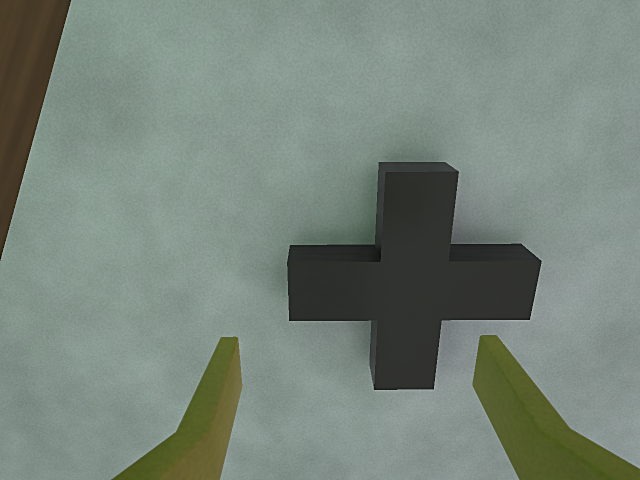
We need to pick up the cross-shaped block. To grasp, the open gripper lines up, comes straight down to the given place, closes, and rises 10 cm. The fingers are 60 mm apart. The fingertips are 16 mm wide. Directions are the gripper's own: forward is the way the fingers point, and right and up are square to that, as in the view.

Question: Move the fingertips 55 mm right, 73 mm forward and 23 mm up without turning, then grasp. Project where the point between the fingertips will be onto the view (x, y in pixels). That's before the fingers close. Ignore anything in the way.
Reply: [483, 195]

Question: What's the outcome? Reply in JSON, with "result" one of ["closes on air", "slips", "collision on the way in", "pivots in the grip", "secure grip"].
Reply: {"result": "collision on the way in"}
